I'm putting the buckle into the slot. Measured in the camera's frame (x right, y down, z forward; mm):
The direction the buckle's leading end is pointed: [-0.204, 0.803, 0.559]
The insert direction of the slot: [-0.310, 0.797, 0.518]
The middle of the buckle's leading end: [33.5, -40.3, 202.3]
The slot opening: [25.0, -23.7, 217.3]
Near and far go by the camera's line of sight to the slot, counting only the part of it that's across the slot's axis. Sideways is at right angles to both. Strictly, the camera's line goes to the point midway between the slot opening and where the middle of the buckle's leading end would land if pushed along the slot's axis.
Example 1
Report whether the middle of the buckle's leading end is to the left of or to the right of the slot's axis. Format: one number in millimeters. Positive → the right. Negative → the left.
2.1
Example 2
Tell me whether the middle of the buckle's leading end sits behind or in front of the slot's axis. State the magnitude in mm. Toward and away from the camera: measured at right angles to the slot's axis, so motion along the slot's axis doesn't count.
3.0 mm in front
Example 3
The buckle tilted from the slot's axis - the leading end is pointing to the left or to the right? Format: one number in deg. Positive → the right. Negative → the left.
5.6
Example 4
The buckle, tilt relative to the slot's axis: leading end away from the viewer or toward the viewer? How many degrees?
3.4° away
